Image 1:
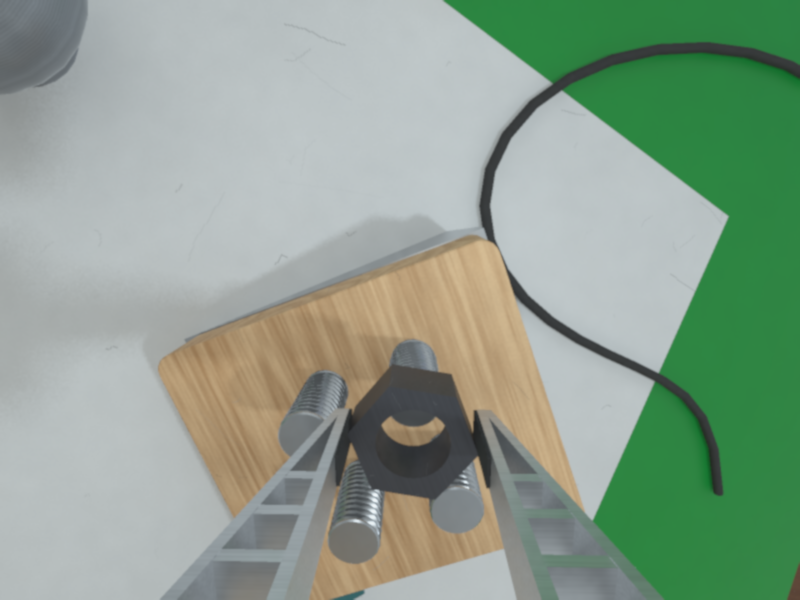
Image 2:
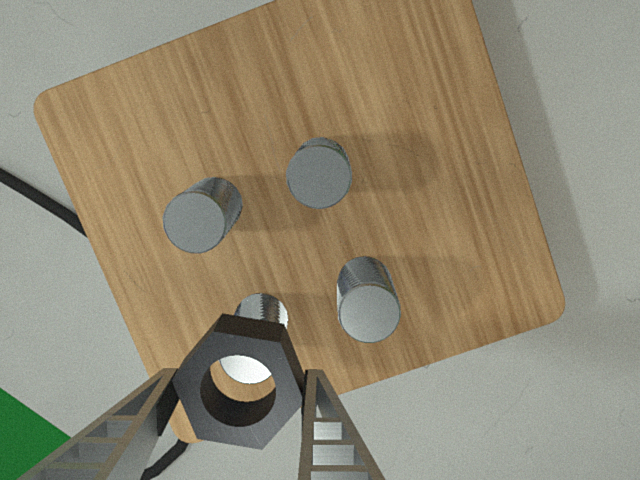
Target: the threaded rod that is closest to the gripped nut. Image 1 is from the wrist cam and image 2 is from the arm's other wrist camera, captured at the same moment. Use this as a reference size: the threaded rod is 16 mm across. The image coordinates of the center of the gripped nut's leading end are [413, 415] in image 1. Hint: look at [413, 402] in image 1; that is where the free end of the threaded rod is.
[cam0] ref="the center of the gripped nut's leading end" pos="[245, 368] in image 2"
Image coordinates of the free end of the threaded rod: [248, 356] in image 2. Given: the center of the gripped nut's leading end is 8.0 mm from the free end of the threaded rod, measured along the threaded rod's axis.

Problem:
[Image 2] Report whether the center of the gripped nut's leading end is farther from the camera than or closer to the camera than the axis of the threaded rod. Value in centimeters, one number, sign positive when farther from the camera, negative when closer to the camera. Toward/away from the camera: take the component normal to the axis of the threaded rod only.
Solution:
+0.01

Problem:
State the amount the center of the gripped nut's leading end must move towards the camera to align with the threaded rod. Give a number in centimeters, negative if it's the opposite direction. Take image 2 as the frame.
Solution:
+0.01
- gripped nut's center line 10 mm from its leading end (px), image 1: [413, 436]
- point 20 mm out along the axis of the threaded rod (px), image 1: [413, 441]
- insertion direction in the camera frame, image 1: [0.03, -0.22, 0.97]
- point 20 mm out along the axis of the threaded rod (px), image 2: [238, 388]
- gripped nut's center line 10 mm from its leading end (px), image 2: [240, 385]
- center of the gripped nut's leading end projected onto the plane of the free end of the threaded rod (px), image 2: [249, 356]
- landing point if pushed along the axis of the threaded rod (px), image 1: [413, 401]

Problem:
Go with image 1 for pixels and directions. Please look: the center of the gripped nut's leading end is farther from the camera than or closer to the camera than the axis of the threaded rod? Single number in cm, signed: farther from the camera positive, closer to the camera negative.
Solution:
-0.02

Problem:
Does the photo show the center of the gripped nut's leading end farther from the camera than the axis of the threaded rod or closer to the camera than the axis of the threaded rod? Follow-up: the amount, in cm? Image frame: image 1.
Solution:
closer, 0.02 cm
